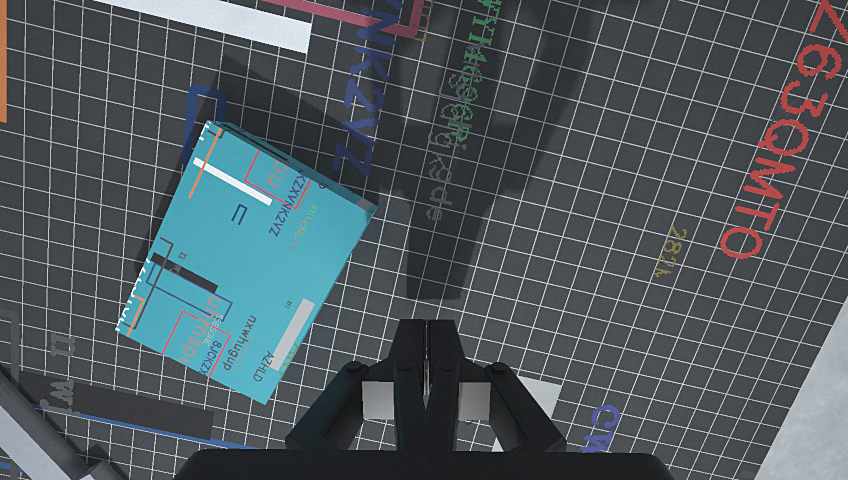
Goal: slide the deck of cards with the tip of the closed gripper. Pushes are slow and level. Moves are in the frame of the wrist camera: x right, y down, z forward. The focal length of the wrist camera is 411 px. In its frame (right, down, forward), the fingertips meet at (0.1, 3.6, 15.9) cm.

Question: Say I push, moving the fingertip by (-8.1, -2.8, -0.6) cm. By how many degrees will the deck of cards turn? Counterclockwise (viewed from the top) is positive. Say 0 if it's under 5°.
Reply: 0

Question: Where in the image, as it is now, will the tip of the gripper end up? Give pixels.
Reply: (209, 262)

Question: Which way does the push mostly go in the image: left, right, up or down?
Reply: left

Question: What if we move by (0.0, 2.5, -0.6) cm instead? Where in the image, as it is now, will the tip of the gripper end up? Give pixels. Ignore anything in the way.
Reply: (427, 405)
